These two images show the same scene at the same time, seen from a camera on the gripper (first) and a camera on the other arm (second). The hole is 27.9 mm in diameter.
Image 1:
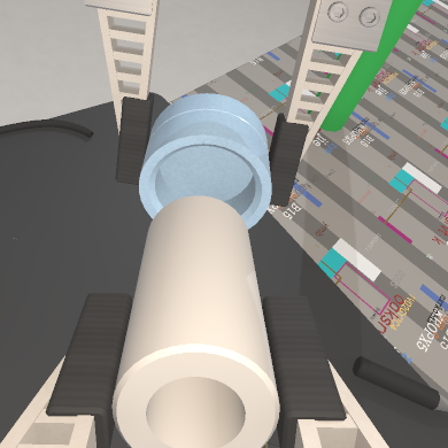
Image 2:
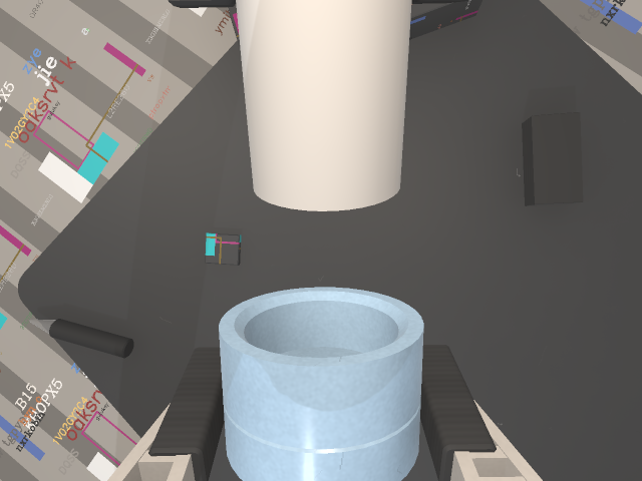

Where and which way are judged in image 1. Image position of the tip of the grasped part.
(198, 242)
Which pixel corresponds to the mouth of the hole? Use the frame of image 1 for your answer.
(204, 192)
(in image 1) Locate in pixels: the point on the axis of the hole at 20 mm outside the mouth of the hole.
(201, 242)
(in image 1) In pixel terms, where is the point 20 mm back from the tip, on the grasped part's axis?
(197, 293)
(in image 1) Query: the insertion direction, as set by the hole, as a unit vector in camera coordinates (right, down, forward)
[0.06, -0.58, 0.81]
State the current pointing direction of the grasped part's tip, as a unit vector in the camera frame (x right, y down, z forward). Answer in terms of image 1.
[0.01, -0.36, 0.93]
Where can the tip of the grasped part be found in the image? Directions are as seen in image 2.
(326, 183)
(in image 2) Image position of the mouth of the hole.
(321, 317)
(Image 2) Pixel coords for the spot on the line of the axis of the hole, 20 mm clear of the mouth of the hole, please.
(320, 208)
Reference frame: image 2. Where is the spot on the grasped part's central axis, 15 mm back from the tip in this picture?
(325, 84)
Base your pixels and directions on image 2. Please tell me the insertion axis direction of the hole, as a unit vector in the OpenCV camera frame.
[0.01, 0.98, 0.20]
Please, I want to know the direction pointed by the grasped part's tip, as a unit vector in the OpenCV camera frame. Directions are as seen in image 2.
[0.02, 0.90, 0.44]
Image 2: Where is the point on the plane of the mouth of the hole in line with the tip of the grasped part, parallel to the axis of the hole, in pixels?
(327, 327)
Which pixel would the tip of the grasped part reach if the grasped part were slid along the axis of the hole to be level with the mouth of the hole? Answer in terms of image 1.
(203, 178)
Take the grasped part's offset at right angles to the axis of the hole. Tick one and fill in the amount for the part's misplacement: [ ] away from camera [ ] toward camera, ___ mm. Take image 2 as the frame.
Toward camera, 4.4 mm
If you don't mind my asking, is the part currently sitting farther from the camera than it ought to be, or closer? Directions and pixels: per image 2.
closer
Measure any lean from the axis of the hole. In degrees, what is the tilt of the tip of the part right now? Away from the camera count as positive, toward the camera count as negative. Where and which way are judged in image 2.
+15°
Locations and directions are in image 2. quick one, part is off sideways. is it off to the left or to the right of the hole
to the right
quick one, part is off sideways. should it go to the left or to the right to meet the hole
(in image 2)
to the left
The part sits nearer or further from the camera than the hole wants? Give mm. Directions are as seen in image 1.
Nearer, 4.5 mm.
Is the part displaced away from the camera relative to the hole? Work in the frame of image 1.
No
